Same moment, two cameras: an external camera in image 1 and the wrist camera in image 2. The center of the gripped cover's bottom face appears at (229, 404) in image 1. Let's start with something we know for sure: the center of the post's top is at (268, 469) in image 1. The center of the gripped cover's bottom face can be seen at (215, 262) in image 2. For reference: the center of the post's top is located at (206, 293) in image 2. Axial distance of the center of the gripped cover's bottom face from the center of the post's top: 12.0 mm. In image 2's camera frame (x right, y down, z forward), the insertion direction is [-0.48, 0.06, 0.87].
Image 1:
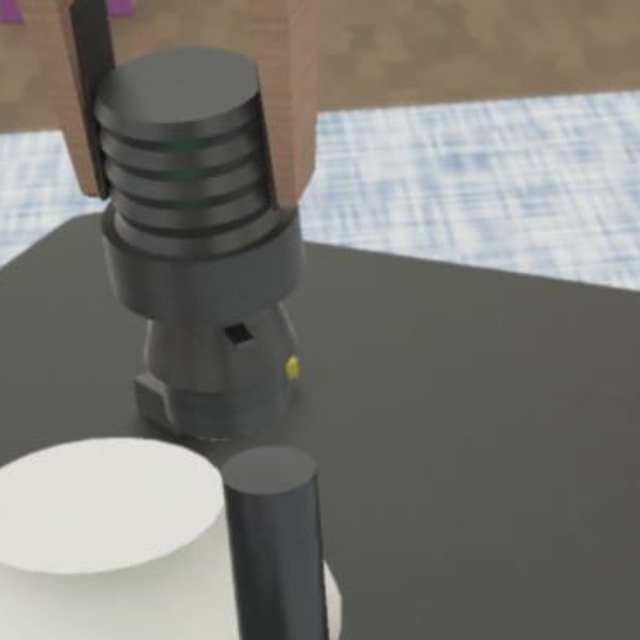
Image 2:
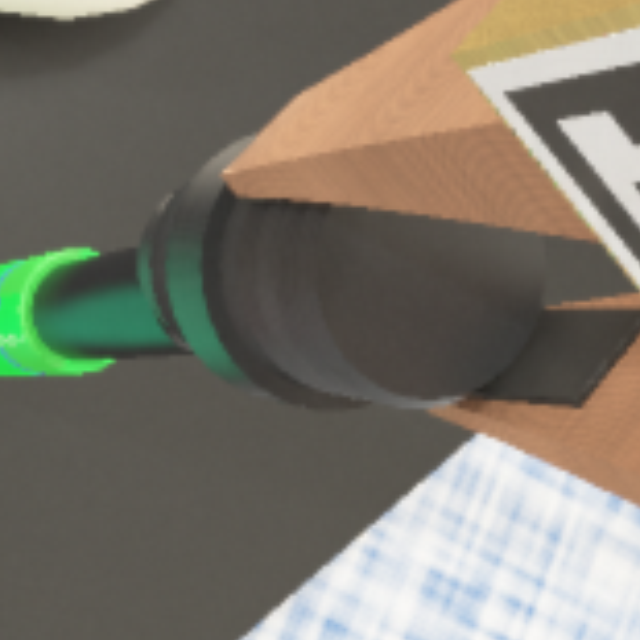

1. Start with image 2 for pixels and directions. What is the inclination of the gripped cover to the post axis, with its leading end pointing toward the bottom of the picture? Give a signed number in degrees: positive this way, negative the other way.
-4

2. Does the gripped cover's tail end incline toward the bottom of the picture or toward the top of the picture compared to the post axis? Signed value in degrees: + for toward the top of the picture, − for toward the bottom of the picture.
-4
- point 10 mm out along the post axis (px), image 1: (263, 414)
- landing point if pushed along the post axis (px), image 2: (174, 269)

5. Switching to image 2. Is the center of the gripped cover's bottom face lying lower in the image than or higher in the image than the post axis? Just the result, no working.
higher

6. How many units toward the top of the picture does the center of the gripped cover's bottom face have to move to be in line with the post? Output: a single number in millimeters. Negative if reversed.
-3.6

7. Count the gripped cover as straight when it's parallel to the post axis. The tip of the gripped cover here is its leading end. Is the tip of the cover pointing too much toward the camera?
No

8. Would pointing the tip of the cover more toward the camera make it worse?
No
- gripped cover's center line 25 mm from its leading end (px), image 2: (298, 265)
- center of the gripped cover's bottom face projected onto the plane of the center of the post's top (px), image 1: (235, 470)

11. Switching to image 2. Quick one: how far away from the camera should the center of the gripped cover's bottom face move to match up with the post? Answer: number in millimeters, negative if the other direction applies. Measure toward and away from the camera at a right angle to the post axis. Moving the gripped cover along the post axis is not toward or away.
3.8

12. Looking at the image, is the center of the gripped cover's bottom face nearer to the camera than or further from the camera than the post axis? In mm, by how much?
3.8 mm nearer
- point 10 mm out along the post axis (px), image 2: (241, 288)
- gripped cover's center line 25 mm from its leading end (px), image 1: (208, 268)

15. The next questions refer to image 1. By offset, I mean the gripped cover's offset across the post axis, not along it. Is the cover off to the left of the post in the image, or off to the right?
It's off to the left.

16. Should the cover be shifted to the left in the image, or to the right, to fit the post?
It should be shifted to the right.
